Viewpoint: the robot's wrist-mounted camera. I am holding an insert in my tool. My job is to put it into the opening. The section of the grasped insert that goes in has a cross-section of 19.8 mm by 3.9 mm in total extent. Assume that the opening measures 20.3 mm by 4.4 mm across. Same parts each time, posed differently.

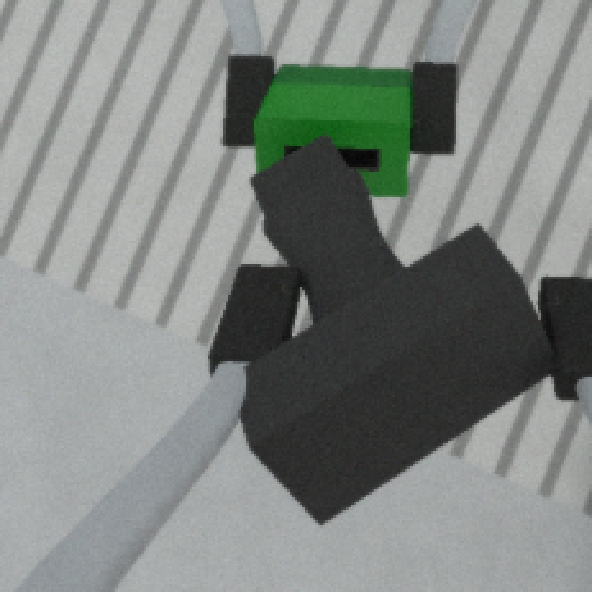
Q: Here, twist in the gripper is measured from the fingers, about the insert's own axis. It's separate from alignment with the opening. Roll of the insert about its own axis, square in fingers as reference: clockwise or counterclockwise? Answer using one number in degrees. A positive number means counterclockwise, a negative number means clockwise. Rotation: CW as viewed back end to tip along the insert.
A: 24
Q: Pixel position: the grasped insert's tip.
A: (291, 161)
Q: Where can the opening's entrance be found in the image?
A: (332, 158)

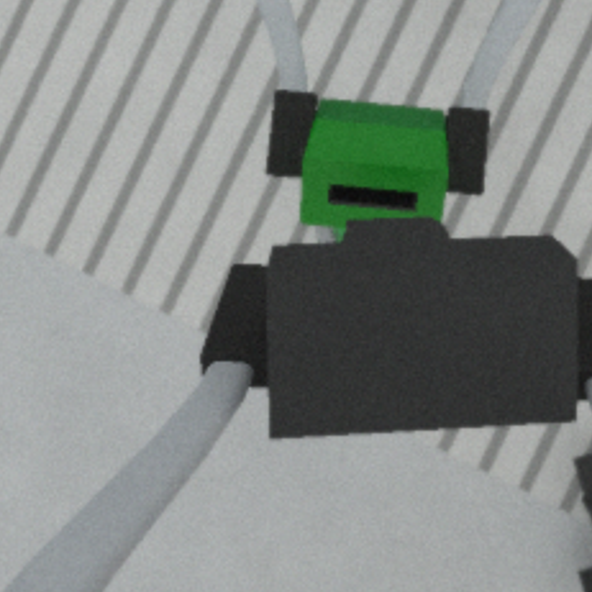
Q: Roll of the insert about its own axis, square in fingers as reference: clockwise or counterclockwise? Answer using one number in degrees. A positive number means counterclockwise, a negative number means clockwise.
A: 3
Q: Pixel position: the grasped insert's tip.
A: (389, 225)
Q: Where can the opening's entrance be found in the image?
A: (372, 198)

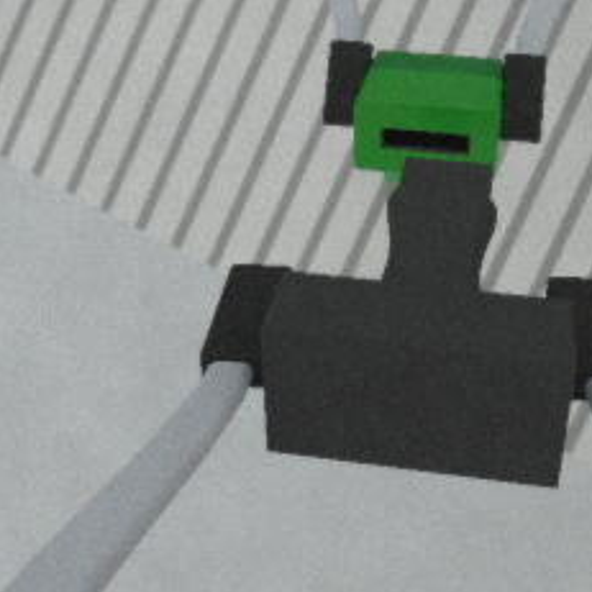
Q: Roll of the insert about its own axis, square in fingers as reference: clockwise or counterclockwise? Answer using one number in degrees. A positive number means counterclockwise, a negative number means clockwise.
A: 0
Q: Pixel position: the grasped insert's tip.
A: (448, 167)
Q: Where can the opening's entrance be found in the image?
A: (425, 141)

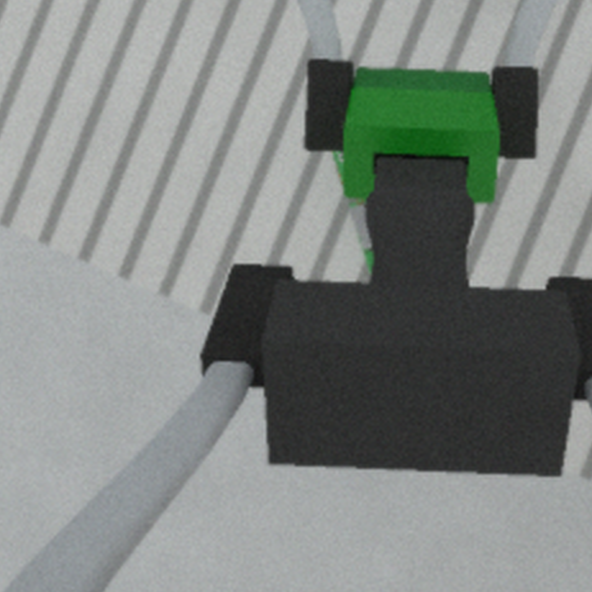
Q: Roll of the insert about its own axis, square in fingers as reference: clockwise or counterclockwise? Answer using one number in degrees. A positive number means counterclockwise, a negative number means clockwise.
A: 0
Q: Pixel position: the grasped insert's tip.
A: (420, 166)
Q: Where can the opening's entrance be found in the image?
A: (420, 165)

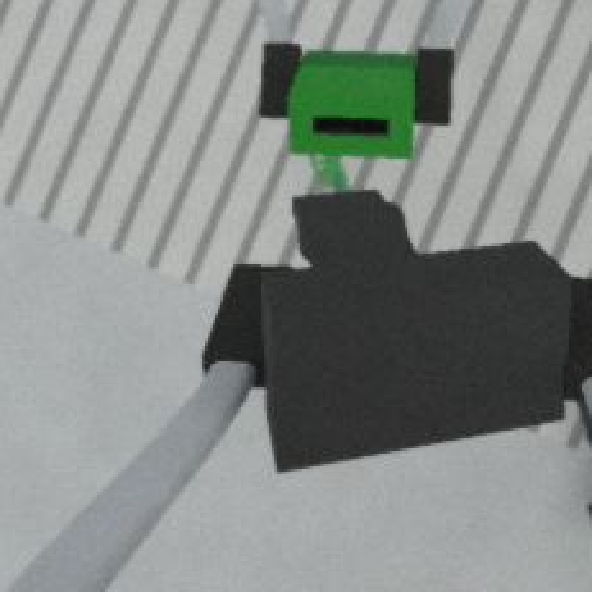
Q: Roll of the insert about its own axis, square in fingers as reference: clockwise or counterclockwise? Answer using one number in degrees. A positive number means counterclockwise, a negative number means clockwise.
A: 2
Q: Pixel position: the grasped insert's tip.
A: (334, 200)
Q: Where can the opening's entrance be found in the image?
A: (351, 126)

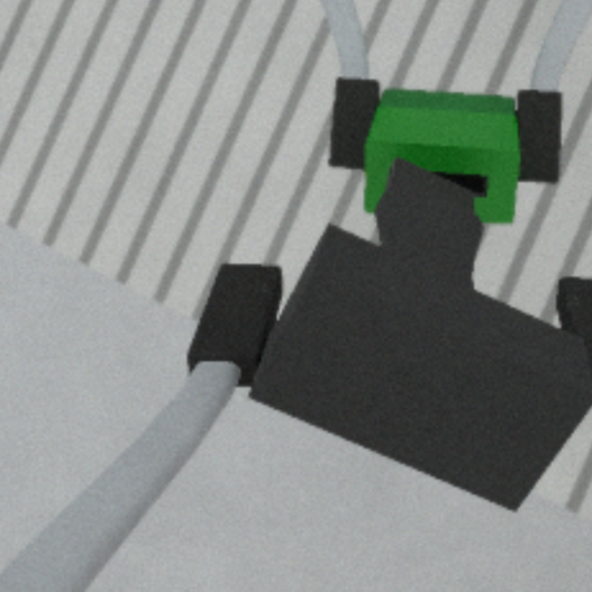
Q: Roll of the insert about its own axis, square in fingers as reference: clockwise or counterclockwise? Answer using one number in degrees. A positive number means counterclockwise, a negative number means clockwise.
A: -24
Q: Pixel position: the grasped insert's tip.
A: (431, 180)
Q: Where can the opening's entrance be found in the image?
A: (440, 183)

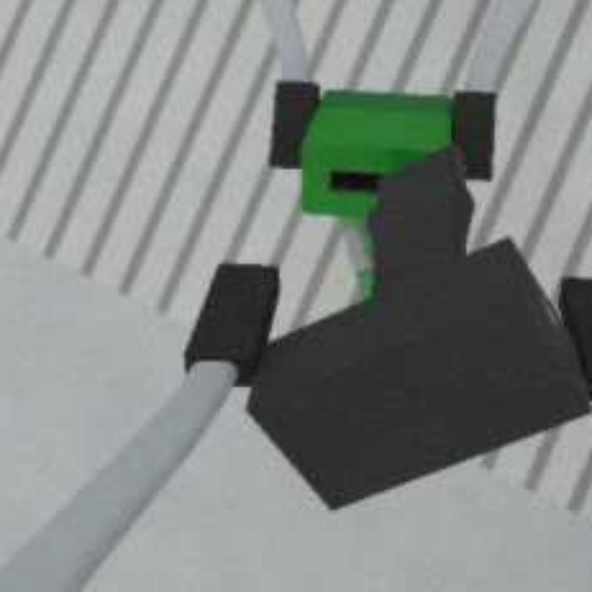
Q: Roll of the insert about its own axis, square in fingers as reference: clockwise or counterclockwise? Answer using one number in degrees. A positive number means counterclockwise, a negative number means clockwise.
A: 31
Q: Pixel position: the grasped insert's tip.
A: (420, 166)
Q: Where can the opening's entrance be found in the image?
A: (374, 184)

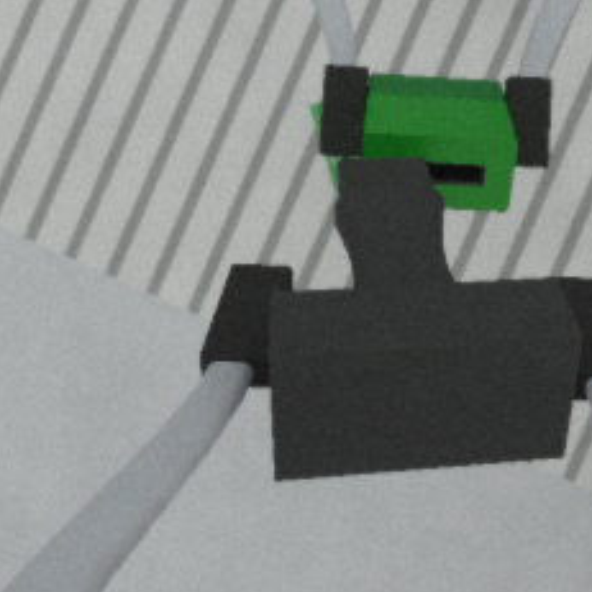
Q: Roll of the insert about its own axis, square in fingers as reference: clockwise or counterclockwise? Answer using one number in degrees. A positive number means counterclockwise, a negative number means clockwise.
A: 0
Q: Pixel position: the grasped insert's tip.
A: (380, 165)
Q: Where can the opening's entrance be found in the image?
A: (437, 173)
